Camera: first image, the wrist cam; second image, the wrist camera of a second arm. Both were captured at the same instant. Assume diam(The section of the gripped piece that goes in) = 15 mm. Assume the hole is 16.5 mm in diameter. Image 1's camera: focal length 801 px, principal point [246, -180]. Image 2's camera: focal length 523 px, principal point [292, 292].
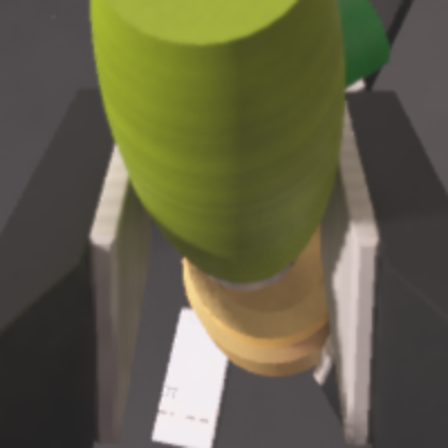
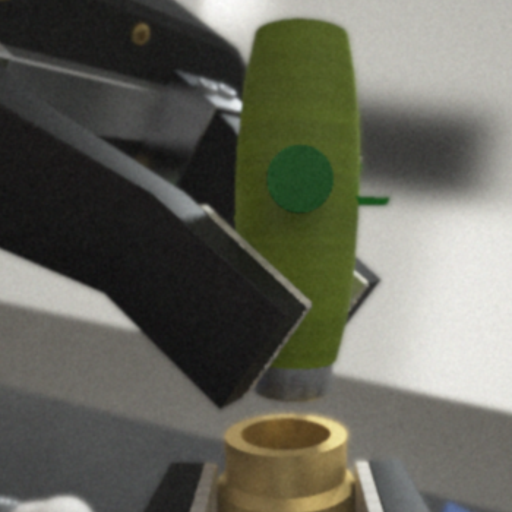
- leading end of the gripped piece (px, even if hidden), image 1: [246, 226]
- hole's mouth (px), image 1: [267, 241]
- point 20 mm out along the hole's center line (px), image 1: [258, 196]
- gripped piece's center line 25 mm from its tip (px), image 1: [235, 148]
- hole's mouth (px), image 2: [285, 432]
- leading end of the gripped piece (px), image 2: [292, 389]
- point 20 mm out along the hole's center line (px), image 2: [284, 324]
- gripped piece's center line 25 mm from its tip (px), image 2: [295, 254]
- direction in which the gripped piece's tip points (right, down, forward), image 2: [-0.03, 0.99, 0.12]
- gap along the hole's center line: 7.5 mm
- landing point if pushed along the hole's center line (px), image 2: [292, 429]
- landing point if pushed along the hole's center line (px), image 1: [250, 241]

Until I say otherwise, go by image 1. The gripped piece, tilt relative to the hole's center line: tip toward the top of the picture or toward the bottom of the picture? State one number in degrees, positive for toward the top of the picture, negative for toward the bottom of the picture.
-3

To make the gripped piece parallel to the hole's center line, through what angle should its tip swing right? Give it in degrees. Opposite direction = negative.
1

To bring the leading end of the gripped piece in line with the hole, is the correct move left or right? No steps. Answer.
right

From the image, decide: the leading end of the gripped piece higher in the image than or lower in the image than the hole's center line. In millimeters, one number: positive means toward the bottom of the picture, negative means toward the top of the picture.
-0.1

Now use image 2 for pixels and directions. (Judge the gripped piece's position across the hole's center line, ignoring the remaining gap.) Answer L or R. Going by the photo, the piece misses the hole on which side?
R

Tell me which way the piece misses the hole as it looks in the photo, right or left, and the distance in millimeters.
Right, 1.3 millimeters
